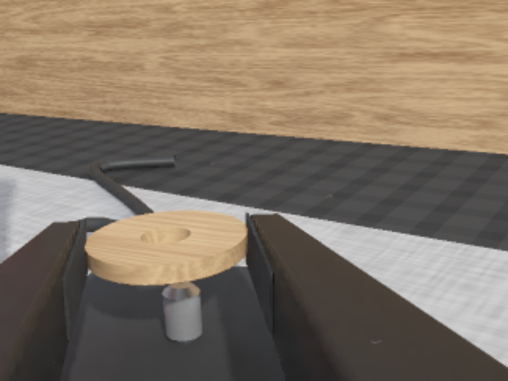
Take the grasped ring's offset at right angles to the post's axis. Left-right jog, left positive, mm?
-2.6 mm

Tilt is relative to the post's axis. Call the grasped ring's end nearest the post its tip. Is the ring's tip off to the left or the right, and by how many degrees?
The right, 2°

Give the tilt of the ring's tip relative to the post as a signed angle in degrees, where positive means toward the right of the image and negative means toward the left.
+2°

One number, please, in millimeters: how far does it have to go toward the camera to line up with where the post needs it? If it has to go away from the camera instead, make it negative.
-5.6 mm

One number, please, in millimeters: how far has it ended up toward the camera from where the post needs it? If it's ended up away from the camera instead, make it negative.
+5.6 mm
